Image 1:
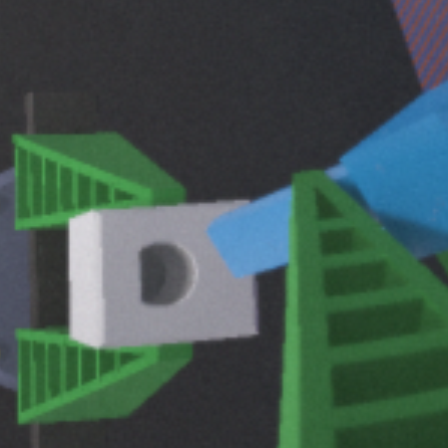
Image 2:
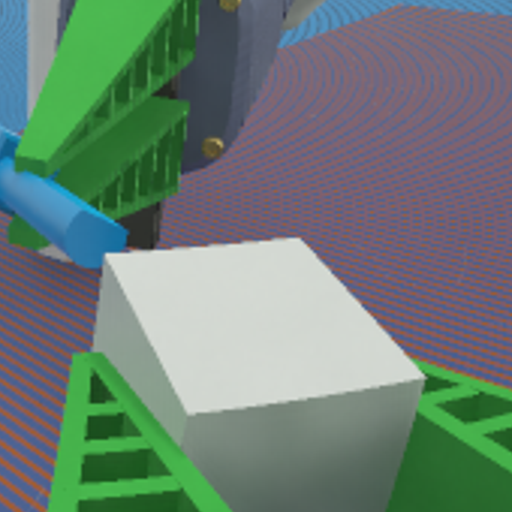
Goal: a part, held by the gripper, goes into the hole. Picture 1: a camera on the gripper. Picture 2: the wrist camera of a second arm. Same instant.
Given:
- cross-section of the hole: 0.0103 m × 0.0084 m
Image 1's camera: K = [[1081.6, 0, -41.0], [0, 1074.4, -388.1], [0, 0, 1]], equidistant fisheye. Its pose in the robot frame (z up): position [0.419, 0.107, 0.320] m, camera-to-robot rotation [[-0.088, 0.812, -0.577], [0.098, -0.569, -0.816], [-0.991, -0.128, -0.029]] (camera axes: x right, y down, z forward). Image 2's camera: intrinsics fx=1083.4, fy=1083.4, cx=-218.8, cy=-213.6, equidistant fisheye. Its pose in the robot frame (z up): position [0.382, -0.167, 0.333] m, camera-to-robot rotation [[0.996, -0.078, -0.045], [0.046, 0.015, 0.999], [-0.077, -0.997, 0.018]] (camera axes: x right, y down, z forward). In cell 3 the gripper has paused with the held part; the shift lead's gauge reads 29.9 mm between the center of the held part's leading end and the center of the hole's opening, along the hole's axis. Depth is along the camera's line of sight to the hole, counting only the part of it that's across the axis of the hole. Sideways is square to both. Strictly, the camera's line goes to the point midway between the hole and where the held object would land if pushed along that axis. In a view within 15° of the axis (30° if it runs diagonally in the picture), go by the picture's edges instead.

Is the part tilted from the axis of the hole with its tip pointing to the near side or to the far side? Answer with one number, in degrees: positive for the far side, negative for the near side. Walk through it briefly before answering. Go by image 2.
Tip at [96, 236]
30 mm back along its center line: [33, 190]
If it were straight, that would be at [53, 155]
The difference has a component of 18.4 px to the far side
At about 5.45 px/mm, that's 18.4 / 5.45 = 3.4 mm
Its rear end leans asin(3.4 / 30) = 7° that way, so its tip points to the near side
Final answer: -7
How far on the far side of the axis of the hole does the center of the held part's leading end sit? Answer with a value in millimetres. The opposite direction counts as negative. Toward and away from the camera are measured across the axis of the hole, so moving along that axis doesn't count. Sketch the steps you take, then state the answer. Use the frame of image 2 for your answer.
Image 2: tip at [96, 236], hole at [188, 322]
Image 1: tip at [235, 244], hole at [162, 274]
Let g be the gap along the axis, d the offset away from image 2's camera, and s the offset to the right in image 2
s ≈ -4.6 mm
In image 2 it looks 17.0 mm out along the axis: 0.6 g - 0.8 d - 0.02 s = 17.0
In image 1 it looks 9.4 mm out along the axis: 0.21 g + 0.86 d - 0.47 s = 9.4
Solving: g = 29.7 mm, d = 1.2 mm
Final answer: 1.2
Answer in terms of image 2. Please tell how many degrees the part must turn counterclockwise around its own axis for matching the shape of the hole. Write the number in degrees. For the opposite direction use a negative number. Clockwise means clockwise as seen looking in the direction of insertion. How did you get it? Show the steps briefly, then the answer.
Across its tip, its midline runs from [83, 259] to [108, 213]
Matched to the hole, that would run from [95, 261] to [97, 211]
So it's rolled about 28° counterclockwise
Final answer: -28
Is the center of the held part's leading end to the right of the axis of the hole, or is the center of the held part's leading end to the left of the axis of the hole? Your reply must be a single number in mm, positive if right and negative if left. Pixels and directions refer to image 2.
-4.6
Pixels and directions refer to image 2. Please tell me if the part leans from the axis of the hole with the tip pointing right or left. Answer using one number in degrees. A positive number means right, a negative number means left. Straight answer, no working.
11
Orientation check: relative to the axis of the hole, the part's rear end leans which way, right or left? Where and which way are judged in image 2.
Left
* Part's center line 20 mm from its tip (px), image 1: [313, 216]
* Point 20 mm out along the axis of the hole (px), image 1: [193, 273]
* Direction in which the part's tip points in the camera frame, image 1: [-0.23, 0.64, 0.73]
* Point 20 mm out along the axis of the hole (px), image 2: [142, 245]
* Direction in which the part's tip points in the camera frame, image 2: [0.06, -0.14, -0.99]
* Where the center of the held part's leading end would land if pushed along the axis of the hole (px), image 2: [155, 350]
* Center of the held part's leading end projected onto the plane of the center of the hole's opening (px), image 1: [182, 251]
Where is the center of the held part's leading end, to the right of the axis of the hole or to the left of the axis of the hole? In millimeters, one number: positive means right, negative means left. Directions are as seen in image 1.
3.3
